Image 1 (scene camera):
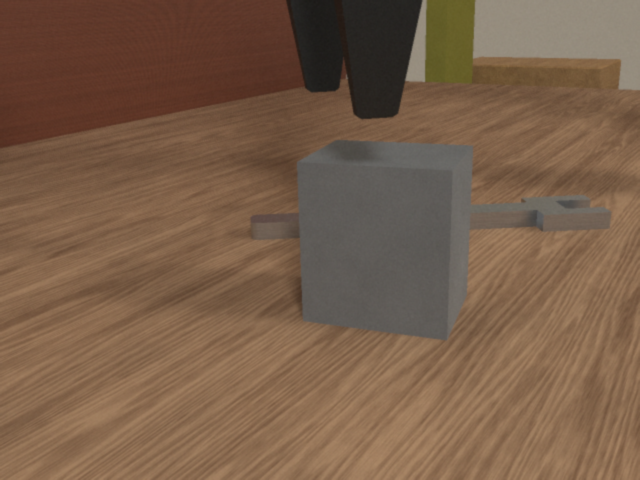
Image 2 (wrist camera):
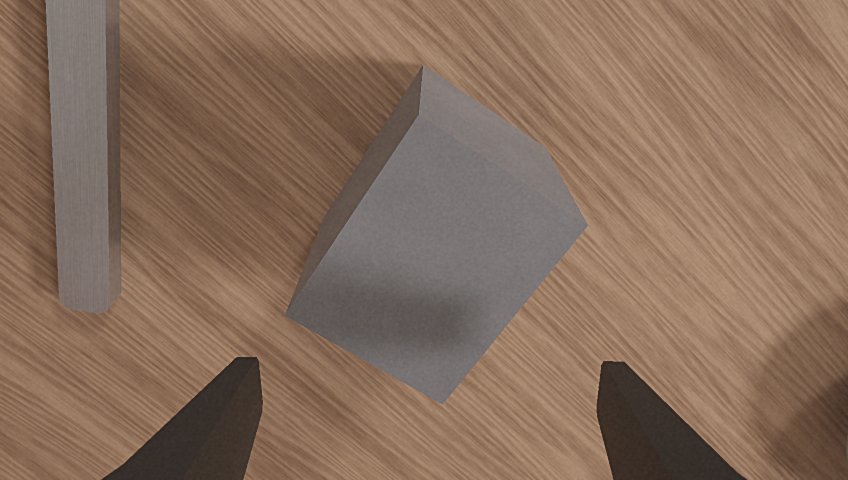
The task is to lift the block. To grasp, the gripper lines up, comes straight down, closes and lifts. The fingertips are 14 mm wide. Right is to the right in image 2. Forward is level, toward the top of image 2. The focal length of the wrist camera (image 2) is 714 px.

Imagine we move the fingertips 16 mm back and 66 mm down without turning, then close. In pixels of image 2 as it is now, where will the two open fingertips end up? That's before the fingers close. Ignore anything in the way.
(309, 310) and (551, 313)

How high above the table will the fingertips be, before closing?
30 mm

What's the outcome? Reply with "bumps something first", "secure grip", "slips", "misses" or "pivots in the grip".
slips

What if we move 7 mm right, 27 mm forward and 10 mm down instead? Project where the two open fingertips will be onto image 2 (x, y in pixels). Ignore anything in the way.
(288, 263) and (628, 267)

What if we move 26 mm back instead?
(269, 466) and (589, 470)
